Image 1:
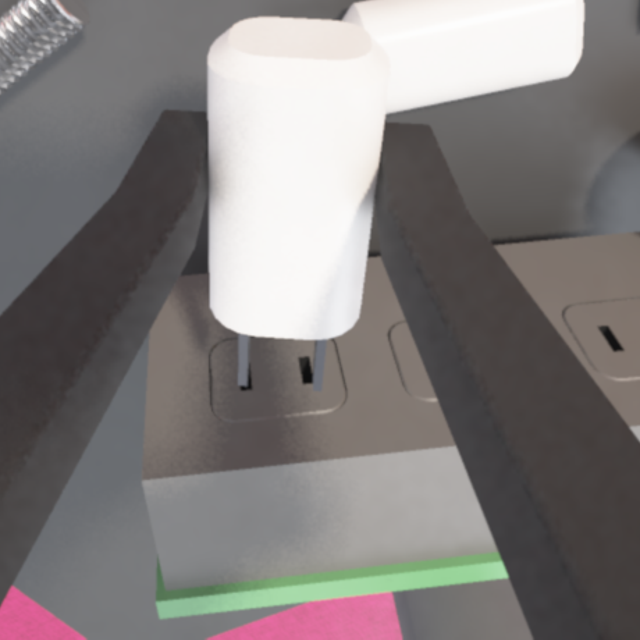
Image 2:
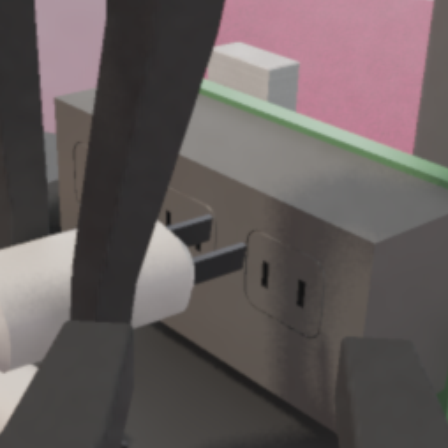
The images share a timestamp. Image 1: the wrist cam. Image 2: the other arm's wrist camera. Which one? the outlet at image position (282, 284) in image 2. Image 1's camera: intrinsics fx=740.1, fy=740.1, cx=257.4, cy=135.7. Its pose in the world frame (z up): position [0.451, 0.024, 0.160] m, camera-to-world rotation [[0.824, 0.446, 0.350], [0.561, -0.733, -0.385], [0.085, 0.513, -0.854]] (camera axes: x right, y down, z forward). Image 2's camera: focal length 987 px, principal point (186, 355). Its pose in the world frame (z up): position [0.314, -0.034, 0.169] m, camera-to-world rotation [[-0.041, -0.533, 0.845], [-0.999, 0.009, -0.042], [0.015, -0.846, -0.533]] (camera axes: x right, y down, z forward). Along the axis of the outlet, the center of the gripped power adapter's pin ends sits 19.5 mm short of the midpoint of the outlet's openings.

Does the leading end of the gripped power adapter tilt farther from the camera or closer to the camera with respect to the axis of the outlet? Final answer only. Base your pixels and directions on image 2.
Closer

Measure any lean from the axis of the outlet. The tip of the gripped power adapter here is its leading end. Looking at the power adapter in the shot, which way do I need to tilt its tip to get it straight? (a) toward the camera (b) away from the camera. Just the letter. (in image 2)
b

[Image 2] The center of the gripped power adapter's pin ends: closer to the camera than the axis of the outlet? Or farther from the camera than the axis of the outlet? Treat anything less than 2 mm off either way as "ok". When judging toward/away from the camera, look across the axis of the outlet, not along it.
Closer

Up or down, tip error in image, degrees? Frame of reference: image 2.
Down 2°

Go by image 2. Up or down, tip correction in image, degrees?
Up 2°

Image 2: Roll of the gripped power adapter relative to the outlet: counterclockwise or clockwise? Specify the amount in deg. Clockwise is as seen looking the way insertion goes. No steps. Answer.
Clockwise, 9°

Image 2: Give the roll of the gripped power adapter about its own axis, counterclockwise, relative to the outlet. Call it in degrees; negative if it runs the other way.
-9
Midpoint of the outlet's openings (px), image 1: (275, 373)
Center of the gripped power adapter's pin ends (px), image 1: (280, 375)
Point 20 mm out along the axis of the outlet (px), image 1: (271, 302)
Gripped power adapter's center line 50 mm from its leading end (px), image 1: (295, 124)
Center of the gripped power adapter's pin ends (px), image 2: (227, 241)
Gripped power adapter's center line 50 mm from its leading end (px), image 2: (29, 302)
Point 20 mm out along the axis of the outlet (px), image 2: (222, 308)
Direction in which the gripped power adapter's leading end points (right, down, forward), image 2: [0.82, -0.30, 0.49]
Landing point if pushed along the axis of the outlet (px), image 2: (288, 219)
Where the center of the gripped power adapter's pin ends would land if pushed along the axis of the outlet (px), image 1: (284, 446)
